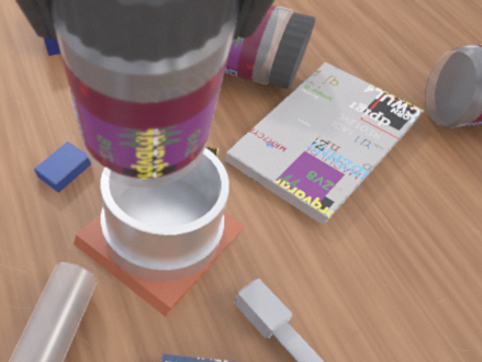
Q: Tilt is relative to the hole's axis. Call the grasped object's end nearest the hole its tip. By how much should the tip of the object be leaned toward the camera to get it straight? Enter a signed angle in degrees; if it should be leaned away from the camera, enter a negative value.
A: 12°
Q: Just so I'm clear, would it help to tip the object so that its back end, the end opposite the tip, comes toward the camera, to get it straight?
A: No
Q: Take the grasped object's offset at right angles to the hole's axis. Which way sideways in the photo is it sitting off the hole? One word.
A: left
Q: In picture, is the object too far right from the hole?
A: No
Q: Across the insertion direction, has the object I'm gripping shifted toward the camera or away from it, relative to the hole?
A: It has shifted toward the camera.
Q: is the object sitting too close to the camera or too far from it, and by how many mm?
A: too close to the camera, 17.7 mm
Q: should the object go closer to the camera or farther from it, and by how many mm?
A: farther from the camera, 17.7 mm
